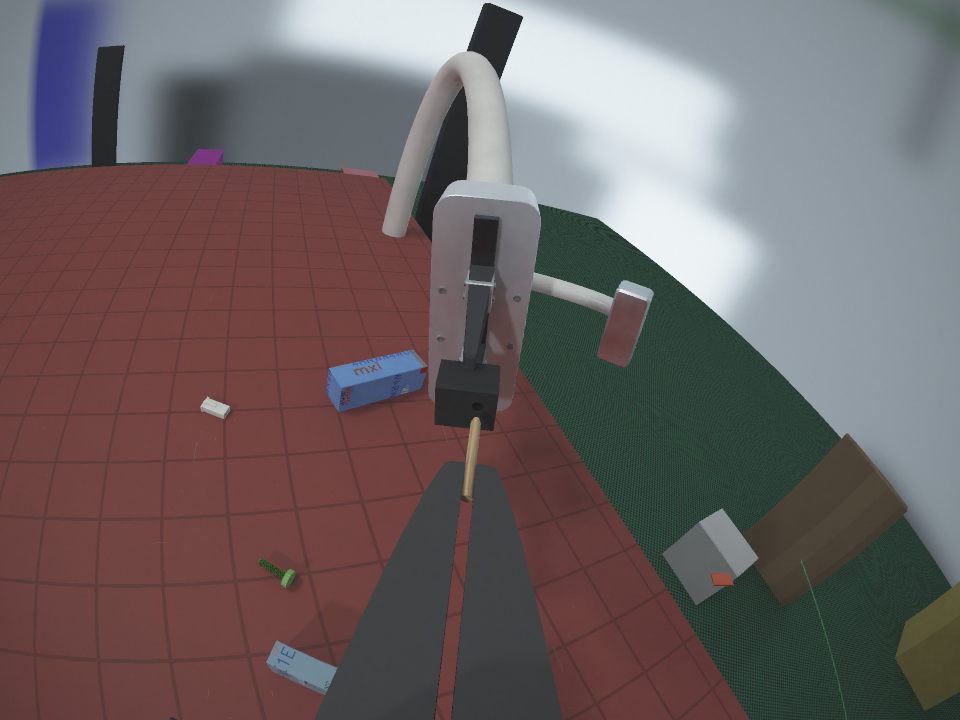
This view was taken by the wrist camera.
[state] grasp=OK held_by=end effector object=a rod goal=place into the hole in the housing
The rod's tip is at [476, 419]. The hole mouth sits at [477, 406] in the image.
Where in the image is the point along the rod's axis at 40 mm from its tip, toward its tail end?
[467, 493]
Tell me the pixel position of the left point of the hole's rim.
[471, 406]
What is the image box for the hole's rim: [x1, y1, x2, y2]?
[471, 402, 483, 411]
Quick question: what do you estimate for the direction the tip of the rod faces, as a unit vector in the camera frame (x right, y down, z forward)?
[0.07, -0.56, 0.82]
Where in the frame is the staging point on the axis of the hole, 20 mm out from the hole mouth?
[474, 439]
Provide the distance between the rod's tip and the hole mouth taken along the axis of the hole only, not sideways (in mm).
9.9 mm
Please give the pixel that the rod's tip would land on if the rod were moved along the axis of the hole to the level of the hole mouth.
[477, 403]
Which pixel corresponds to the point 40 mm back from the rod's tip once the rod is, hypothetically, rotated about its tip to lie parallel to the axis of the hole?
[468, 495]
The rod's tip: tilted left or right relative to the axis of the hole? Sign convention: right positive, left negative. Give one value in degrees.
1
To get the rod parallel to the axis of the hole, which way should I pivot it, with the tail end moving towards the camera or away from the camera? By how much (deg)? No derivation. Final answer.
Away, 1°
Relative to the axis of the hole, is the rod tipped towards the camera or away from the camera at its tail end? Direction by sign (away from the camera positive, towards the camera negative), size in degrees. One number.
-1
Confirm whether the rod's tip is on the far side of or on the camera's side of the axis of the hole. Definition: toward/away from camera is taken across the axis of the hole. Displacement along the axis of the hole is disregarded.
Camera's side
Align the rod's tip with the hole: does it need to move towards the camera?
No
